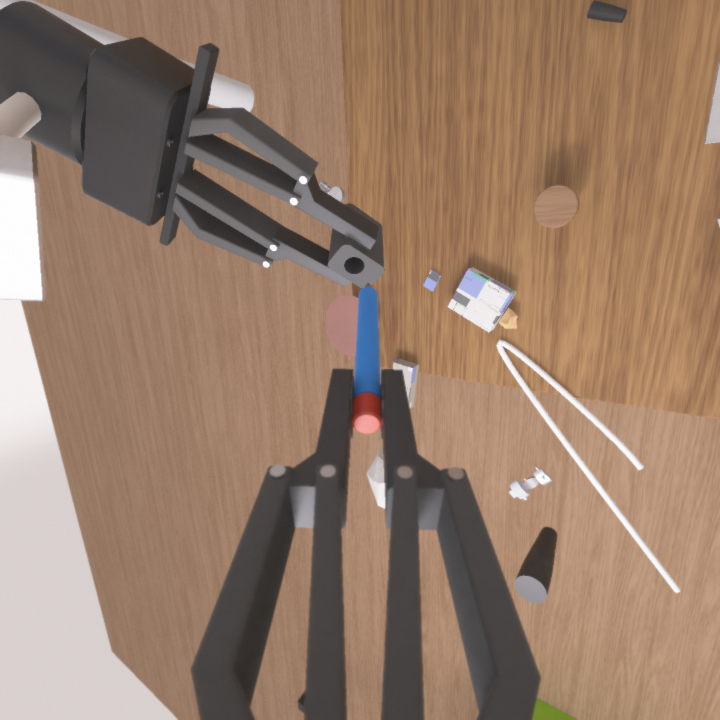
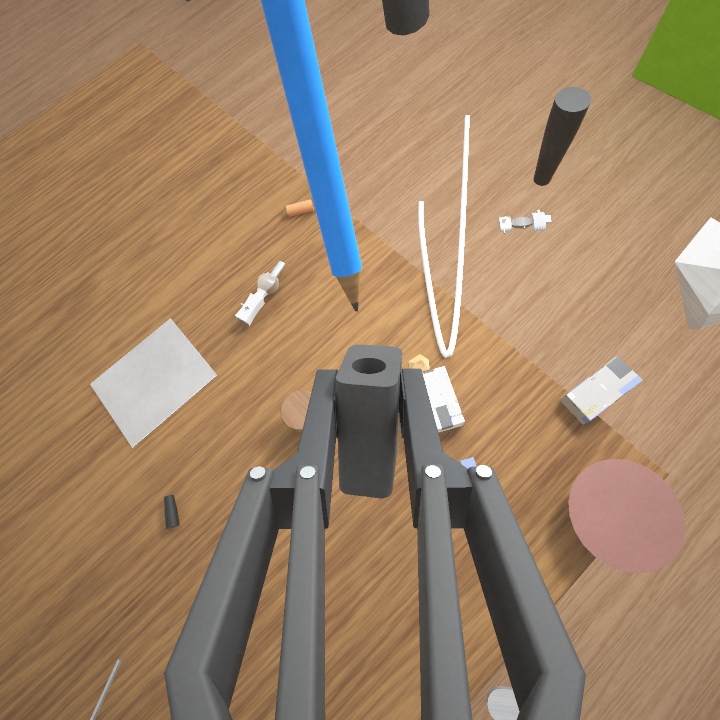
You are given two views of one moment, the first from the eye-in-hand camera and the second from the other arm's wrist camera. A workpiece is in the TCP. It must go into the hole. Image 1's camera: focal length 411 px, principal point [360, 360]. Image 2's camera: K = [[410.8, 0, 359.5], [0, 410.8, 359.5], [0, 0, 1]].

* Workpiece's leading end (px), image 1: [368, 283]
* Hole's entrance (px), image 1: [354, 265]
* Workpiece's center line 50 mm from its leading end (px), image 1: [367, 321]
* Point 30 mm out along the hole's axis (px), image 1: [353, 293]
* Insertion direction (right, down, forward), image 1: [0.01, -0.74, 0.67]
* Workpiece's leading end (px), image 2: [356, 311]
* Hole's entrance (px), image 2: [368, 365]
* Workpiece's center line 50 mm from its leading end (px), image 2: [325, 178]
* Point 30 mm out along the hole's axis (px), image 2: [369, 293]
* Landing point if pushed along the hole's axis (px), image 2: [356, 356]
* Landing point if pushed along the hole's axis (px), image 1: [368, 265]

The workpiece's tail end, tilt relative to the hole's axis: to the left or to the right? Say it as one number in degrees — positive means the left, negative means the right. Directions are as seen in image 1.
1

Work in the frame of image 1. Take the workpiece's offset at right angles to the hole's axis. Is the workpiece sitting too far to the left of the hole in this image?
No

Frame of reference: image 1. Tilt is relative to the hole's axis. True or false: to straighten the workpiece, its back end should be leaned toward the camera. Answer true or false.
false

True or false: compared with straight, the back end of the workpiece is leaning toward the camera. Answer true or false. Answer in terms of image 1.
true

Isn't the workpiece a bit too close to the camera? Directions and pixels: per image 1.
Yes

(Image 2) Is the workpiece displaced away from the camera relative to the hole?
Yes
